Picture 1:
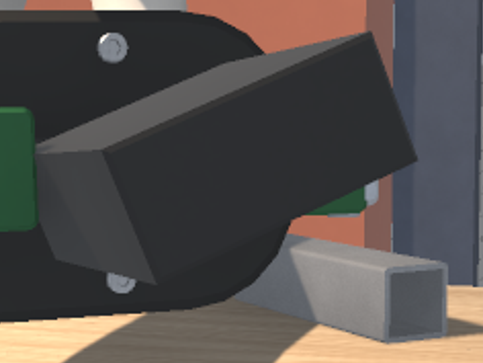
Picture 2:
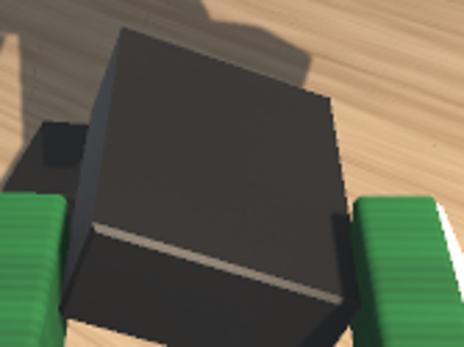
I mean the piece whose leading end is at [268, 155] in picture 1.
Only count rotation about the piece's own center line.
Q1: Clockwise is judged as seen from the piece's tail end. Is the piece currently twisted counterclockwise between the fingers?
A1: no
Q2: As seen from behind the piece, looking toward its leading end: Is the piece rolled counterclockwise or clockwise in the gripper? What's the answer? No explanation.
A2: clockwise
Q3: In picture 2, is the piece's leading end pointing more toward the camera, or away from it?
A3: away
